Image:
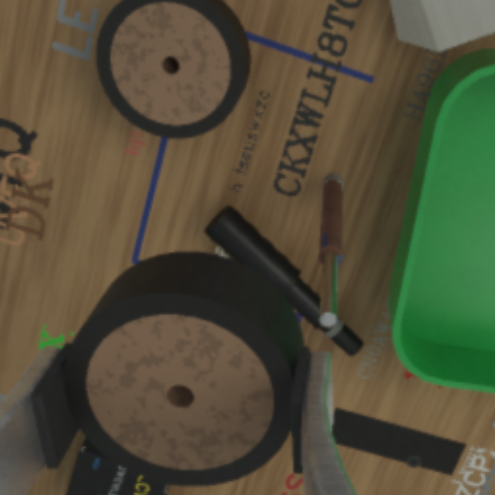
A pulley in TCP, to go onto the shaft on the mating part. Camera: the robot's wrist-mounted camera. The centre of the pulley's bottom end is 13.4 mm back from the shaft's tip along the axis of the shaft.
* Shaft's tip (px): (328, 321)
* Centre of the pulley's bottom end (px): (200, 345)
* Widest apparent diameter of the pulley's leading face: 213 px
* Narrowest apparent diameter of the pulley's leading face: 176 px
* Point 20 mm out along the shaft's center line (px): (326, 362)
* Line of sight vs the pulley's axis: 33 deg
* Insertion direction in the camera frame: [-0.03, -0.44, 0.90]
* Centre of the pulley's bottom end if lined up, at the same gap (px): (327, 348)
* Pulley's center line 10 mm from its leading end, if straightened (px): (192, 368)
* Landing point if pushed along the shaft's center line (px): (209, 318)
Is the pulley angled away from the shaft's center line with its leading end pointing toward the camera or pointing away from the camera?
Toward
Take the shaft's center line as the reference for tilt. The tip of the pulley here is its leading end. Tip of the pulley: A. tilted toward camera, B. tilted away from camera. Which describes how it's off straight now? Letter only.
A
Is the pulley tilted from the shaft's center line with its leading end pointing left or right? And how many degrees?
2 deg right
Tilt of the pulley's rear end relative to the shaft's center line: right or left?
Left
